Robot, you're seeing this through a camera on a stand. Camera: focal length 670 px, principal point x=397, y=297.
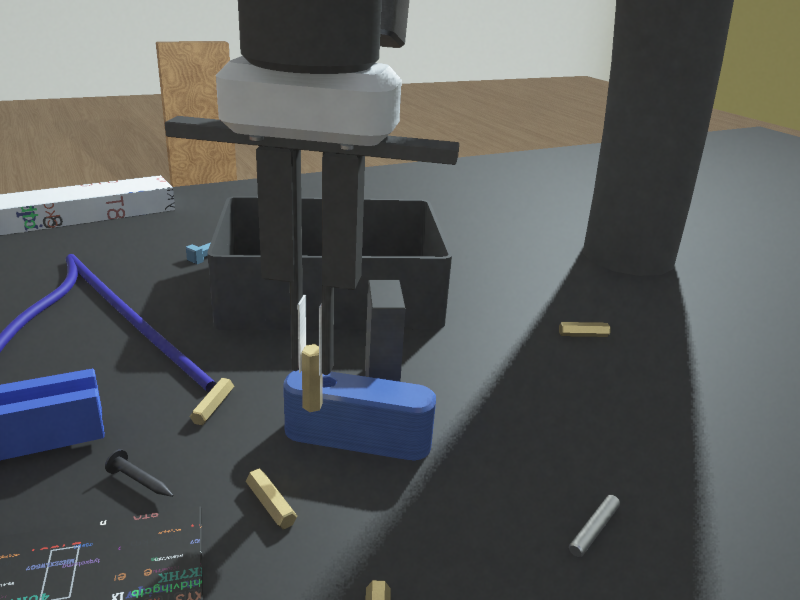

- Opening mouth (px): x=326, y=381
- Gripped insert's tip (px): x=312, y=406
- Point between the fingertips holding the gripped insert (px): x=312, y=368
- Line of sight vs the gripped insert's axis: 50°
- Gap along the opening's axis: 1.7 mm
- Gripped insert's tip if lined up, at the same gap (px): x=326, y=378
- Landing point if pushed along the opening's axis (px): x=312, y=409
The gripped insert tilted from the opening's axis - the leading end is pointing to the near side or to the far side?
Far side
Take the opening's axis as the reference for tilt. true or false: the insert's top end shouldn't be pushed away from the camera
false
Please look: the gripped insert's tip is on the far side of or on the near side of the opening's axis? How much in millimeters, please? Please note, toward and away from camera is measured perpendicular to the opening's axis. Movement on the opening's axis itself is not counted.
Near side, 23.0 mm
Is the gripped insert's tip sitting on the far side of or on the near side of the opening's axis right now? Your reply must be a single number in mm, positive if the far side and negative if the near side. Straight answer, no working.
-23.0
